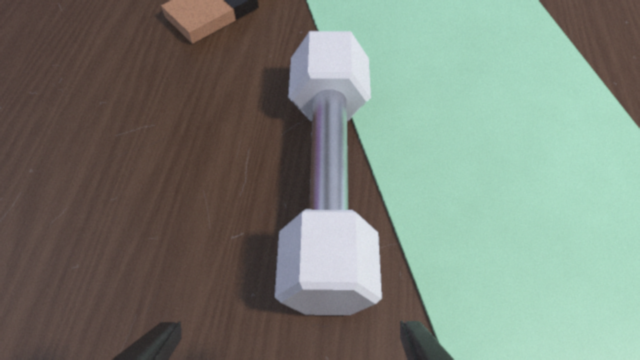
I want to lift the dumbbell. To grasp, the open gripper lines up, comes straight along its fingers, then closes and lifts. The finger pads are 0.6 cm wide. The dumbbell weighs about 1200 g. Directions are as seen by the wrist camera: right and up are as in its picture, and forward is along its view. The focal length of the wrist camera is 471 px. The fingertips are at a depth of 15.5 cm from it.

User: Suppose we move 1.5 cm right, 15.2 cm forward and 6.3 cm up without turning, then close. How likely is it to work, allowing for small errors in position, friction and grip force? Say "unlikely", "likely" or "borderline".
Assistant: borderline

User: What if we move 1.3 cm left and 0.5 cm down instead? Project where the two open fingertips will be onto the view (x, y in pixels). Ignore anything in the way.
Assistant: (141, 345) and (359, 345)

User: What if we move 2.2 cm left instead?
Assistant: (114, 329) and (332, 329)
